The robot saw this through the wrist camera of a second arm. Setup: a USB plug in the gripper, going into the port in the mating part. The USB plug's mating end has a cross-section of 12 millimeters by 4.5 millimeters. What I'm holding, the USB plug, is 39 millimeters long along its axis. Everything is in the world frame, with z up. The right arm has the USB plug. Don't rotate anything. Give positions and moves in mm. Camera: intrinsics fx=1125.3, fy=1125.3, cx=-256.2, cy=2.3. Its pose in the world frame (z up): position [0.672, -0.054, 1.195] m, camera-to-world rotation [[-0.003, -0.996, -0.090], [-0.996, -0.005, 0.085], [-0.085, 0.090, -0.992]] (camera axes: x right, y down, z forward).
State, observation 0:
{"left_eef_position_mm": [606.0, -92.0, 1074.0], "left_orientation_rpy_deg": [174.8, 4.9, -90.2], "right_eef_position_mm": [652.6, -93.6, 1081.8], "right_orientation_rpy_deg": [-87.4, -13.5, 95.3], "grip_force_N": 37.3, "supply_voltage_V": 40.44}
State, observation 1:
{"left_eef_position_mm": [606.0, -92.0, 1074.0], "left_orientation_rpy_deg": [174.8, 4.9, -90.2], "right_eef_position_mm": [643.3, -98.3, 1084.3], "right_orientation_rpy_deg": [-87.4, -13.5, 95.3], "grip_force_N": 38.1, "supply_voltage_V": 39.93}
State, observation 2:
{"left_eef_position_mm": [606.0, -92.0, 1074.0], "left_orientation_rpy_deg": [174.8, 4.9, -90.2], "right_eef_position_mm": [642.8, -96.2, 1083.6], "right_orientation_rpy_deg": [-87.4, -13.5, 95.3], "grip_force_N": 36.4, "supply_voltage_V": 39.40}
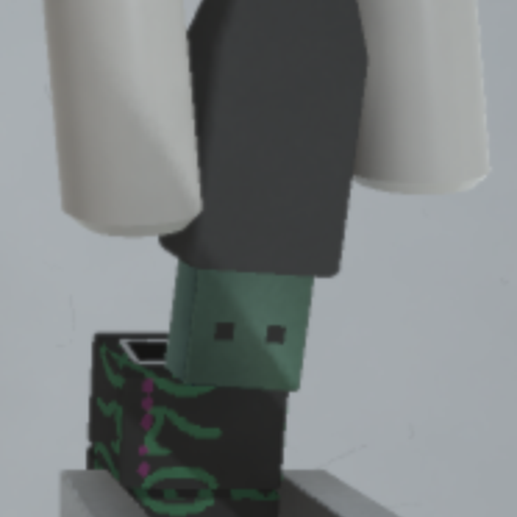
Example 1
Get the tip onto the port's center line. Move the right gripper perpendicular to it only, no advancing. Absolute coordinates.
[643.6, -95.4, 1072.7]

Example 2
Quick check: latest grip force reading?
36.4 N
